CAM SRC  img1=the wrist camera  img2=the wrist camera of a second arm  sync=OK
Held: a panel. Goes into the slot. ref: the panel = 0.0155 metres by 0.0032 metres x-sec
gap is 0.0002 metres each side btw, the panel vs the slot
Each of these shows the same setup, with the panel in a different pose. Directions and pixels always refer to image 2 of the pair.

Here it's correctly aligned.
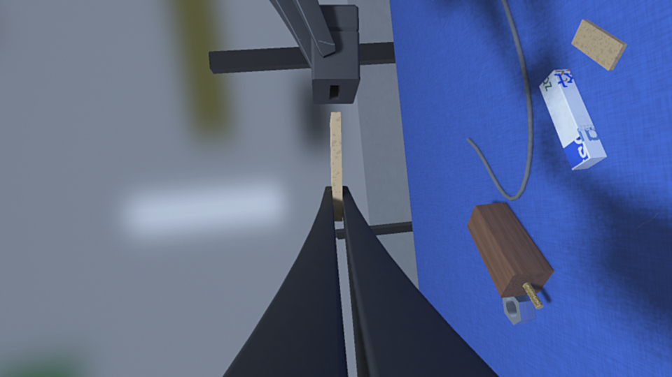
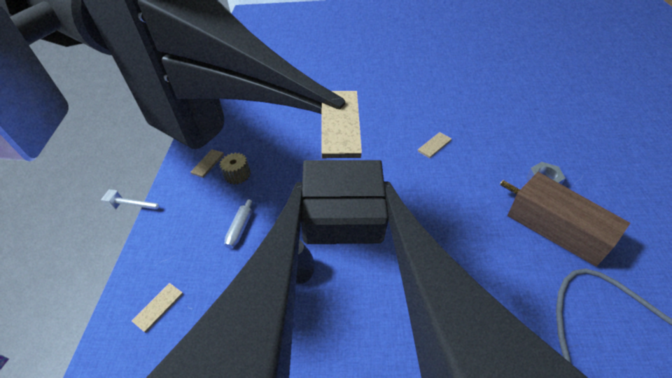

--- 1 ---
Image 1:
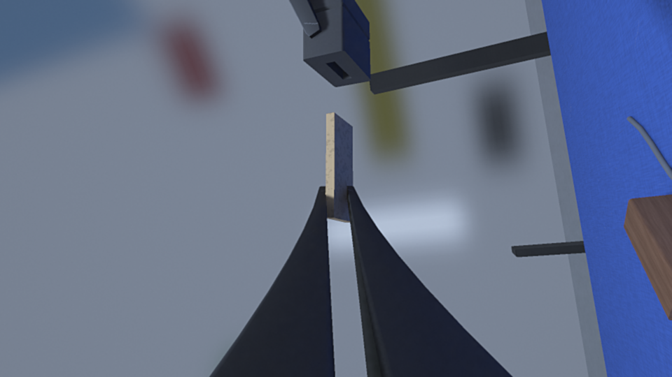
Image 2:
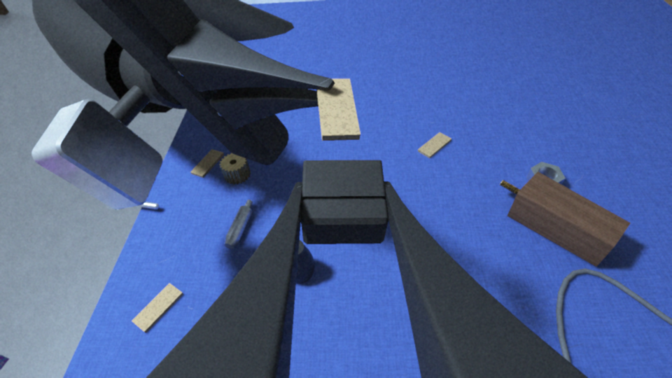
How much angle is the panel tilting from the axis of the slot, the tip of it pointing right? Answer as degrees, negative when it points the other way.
4.4
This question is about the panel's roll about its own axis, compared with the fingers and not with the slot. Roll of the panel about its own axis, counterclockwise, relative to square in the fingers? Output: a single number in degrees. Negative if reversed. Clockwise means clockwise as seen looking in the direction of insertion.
28.9
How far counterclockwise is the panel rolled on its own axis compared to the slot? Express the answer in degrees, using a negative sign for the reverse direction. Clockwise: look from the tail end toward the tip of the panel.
2.5
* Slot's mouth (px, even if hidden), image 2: [342, 174]
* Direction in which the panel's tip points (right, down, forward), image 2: [0.09, 0.78, -0.61]
